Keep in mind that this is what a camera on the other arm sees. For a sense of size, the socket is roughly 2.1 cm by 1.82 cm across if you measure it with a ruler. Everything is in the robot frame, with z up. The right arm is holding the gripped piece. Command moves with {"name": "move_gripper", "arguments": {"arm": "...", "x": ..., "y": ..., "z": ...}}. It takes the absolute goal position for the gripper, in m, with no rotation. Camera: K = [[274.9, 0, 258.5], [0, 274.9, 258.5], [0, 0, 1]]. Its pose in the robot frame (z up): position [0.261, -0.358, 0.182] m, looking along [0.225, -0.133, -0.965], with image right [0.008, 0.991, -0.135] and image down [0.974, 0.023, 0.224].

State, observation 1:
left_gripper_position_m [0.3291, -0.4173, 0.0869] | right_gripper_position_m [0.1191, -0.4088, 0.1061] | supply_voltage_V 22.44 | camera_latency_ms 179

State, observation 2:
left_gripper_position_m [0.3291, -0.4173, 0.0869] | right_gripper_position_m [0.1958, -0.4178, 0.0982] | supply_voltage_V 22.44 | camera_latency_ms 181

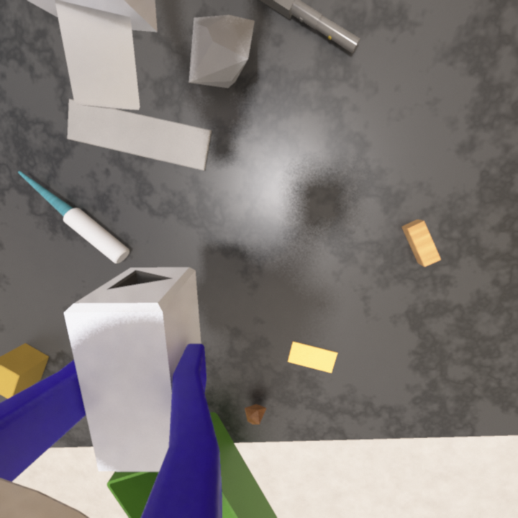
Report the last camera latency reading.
181 ms
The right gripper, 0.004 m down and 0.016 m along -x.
{"name": "move_gripper", "arguments": {"arm": "right", "x": 0.1798, "y": -0.4178, "z": 0.0942}}
